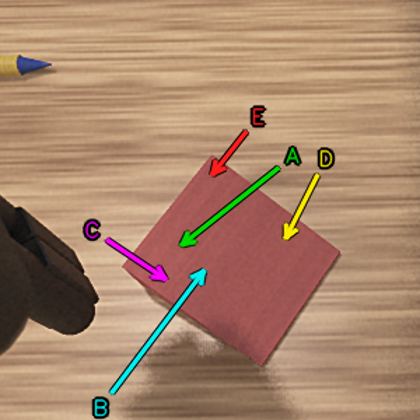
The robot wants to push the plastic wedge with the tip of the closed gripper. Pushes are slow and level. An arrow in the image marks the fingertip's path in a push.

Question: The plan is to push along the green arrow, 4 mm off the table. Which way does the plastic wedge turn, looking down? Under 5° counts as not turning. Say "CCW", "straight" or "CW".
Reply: CCW

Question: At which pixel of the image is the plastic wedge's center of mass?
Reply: [222, 252]

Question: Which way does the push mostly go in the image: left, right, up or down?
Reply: left
